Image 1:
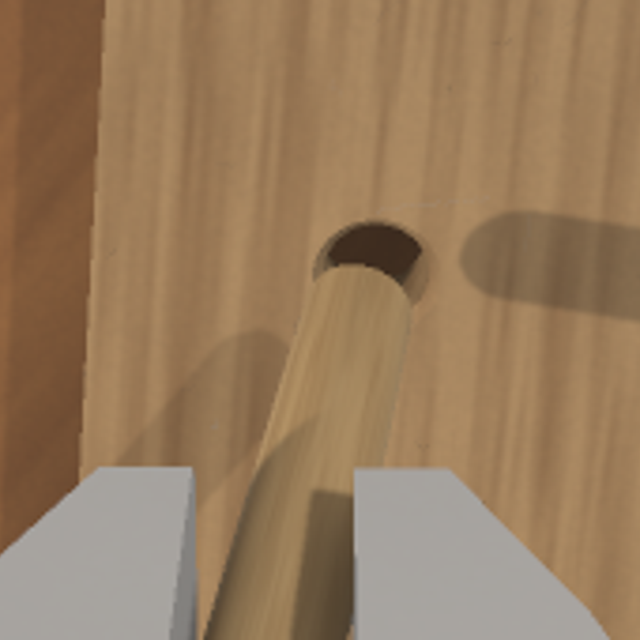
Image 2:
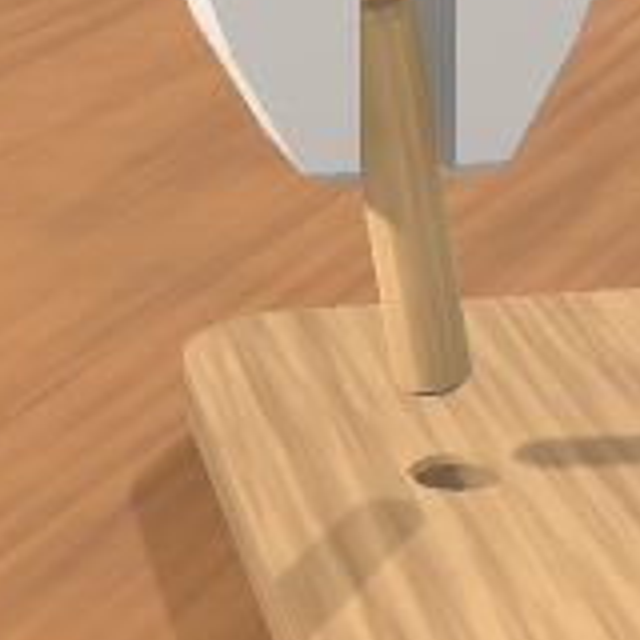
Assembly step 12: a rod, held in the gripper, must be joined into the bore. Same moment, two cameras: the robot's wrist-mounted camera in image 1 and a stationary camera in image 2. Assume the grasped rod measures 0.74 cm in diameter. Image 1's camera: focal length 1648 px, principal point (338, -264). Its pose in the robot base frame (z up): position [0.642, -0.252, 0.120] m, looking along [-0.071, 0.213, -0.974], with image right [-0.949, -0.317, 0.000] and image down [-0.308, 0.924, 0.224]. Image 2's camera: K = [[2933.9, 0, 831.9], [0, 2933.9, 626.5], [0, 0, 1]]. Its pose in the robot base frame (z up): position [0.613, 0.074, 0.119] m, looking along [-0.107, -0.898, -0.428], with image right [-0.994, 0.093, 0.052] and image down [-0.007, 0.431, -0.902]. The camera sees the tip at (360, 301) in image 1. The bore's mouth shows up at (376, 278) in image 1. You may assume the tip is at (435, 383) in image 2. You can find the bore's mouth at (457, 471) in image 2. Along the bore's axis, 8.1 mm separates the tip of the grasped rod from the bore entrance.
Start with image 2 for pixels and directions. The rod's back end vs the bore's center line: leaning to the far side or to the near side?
Near side
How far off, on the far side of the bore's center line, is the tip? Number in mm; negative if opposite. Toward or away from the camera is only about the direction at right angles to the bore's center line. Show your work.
Image 2: tip at (435, 383), bore at (457, 471)
Image 1: tip at (360, 301), bore at (376, 278)
Let g be the gap along the axis, d the offset away from image 2's camera, and s the offset to the right in image 2
s ≈ -2.1 mm
In image 2 it looks 8.4 mm out along the axis: 0.92 g + 0.38 d = 8.4
In image 1 it looks 1.5 mm out along the axis: 0.52 g - 0.81 d + 0.28 s = 1.5
Solving: g = 8.1 mm, d = 2.6 mm
=> 2.6
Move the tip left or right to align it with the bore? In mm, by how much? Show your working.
Tip at (435, 383), bore at (457, 471)
Gap along the axis ≈ 8.1 mm
Pushed straight in, it lands at (435, 461)
Its miss has a component of 22.2 px left
Scale that way ≈ 10.44 px/mm
Offset = 22.2 / 10.44 = 2.1 mm
=> Right, 2.1 mm
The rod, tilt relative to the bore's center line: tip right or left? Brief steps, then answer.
Tip at (435, 383)
30 mm back along its center line: (386, 91)
If it were straight, that would be at (433, 75)
The difference has a component of 45.9 px left
At about 11.13 px/mm, that's 45.9 / 11.13 = 4.1 mm
Its back end leans asin(4.1 / 30) = 8° that way, so its tip points right
=> Right
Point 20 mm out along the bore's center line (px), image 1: (383, 453)
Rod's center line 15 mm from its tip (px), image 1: (322, 456)
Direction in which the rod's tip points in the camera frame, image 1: [0.17, -0.30, 0.94]
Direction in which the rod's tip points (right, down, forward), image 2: [0.07, 0.83, 0.55]
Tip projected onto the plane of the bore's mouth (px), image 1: (359, 240)
